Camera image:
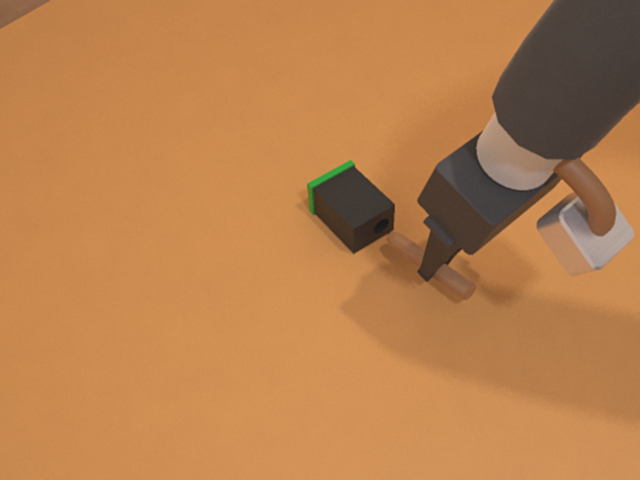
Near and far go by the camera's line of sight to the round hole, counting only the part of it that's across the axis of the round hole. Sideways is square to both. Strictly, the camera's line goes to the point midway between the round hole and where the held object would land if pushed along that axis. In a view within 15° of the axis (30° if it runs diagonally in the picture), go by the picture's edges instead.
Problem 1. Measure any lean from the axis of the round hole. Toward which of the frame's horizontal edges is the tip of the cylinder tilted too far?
Toward the bottom edge
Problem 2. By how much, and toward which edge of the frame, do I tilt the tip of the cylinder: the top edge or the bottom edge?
8° toward the top edge
